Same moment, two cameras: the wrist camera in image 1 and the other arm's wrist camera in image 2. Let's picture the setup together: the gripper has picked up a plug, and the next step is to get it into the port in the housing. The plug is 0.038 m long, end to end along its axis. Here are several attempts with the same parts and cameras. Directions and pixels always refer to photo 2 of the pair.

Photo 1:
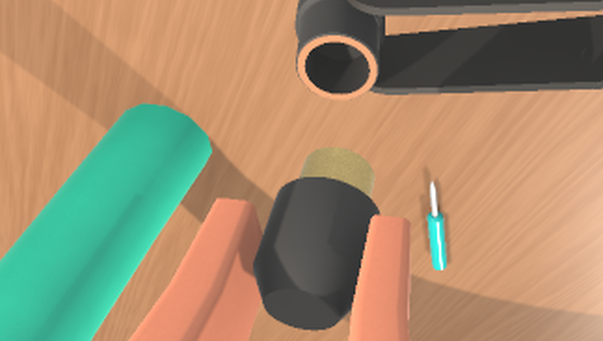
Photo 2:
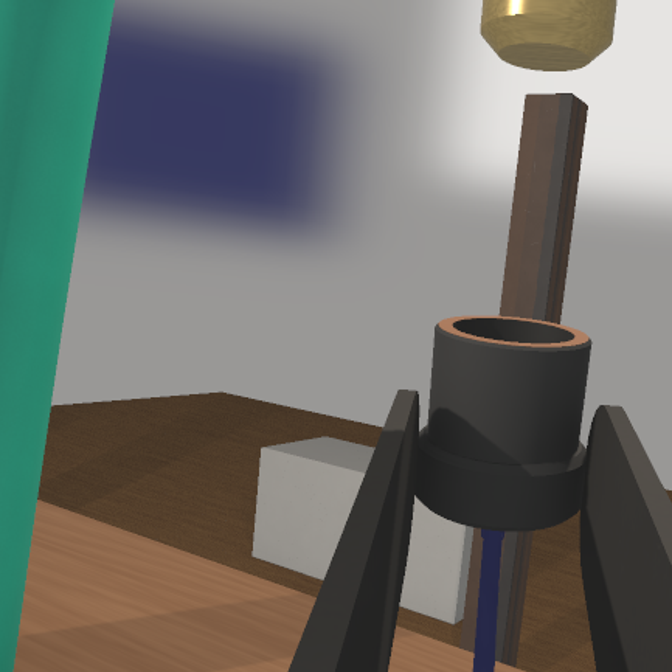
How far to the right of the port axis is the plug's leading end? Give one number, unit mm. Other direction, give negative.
0.3

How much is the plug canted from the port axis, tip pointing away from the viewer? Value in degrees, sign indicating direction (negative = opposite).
-9

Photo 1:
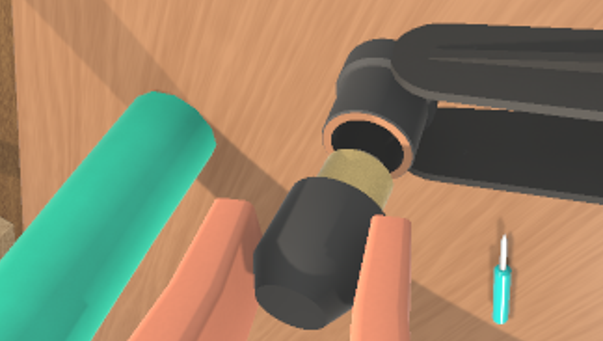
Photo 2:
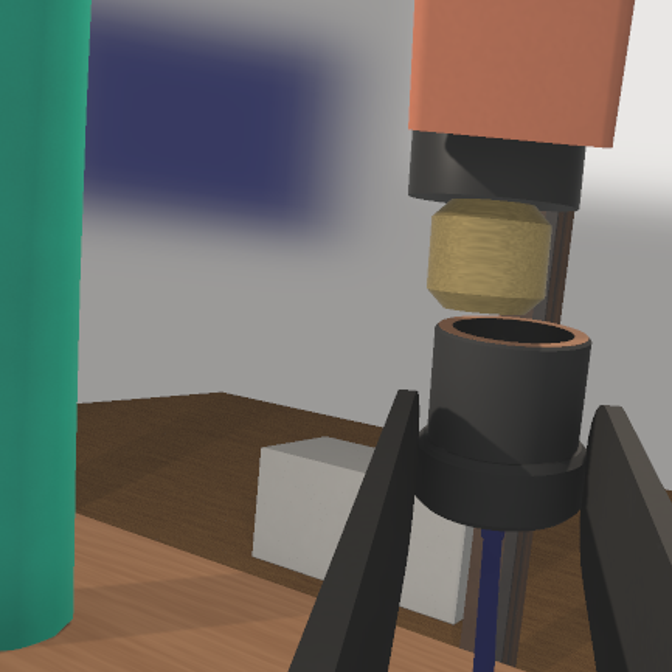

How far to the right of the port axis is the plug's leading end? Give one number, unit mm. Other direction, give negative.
-4.1

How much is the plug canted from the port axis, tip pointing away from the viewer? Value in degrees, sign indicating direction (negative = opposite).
-6
